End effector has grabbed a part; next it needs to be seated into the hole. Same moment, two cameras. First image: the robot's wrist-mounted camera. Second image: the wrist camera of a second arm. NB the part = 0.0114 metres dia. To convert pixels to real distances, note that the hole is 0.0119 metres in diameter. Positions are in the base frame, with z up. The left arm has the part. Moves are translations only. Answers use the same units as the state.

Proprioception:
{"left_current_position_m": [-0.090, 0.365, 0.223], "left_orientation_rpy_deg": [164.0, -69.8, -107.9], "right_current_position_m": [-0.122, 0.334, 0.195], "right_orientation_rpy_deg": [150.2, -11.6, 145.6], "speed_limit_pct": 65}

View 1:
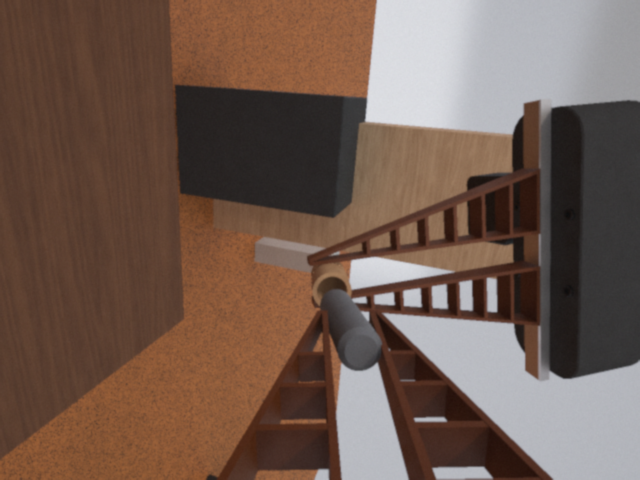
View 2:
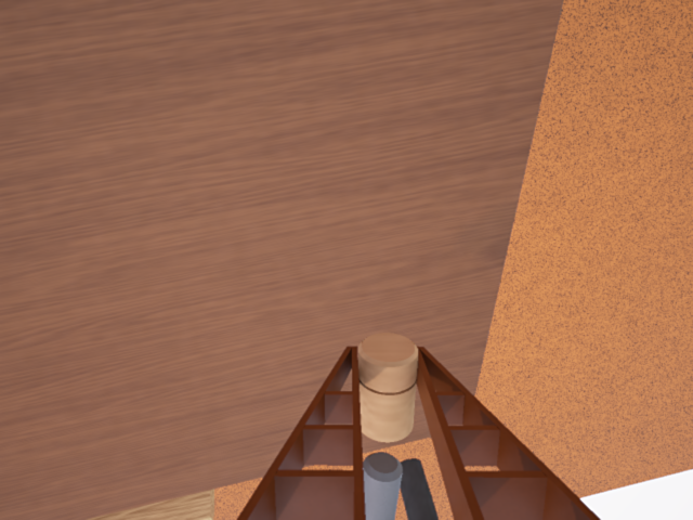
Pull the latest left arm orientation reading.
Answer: [164.0, -69.8, -107.9]
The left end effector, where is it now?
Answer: [-0.090, 0.365, 0.223]
